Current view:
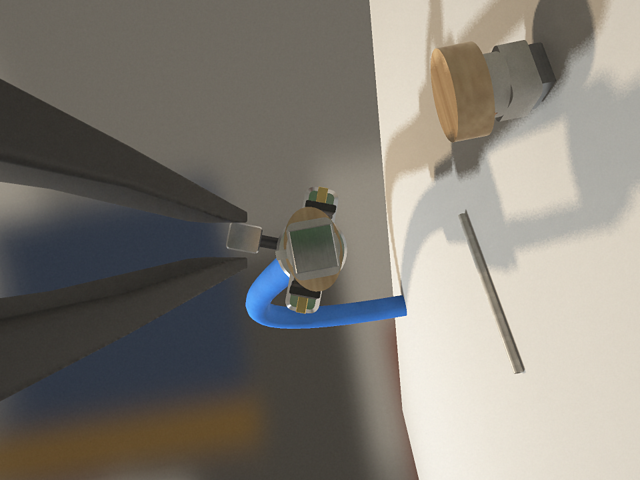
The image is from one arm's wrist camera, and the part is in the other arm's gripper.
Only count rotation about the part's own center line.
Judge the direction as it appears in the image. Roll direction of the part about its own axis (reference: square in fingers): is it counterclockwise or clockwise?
Counterclockwise

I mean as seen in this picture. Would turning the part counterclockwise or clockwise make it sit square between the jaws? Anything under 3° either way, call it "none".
Clockwise

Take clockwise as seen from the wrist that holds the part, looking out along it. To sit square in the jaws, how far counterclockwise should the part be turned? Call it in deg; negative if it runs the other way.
+21

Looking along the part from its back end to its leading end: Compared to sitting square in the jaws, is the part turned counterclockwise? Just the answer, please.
No
